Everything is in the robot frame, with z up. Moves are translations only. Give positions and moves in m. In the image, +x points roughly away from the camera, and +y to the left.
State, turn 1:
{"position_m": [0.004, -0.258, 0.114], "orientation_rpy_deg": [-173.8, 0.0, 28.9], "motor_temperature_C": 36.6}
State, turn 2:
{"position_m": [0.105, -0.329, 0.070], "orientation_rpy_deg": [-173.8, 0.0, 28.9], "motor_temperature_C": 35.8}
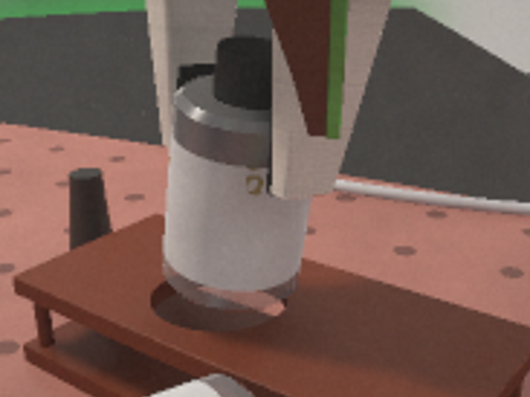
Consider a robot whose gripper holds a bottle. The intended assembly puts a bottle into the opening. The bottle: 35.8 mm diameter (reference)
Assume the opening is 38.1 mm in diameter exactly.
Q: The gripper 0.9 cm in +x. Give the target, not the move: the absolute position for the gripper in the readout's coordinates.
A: [0.114, -0.329, 0.070]
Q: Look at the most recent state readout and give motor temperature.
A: 35.8 C
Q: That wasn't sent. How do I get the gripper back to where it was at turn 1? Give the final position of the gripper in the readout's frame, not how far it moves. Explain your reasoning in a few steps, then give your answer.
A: Now at [0.105, -0.329, 0.070]
Move by [-0.101, 0.071, 0.044]
x: 0.105 - 0.101 = 0.004
y: -0.329 + 0.071 = -0.258
z: 0.070 + 0.044 = 0.114
Answer: [0.004, -0.258, 0.114]
